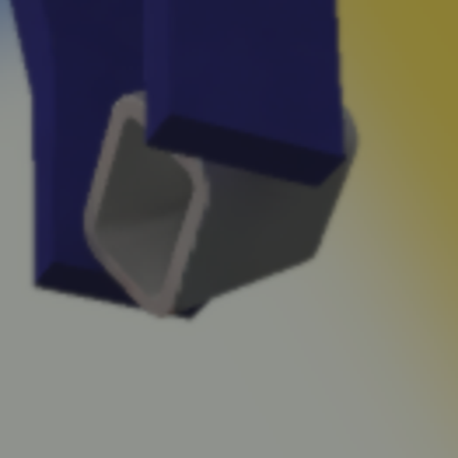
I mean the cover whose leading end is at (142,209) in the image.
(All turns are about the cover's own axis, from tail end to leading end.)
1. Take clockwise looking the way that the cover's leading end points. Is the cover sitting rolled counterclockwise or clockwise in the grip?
clockwise
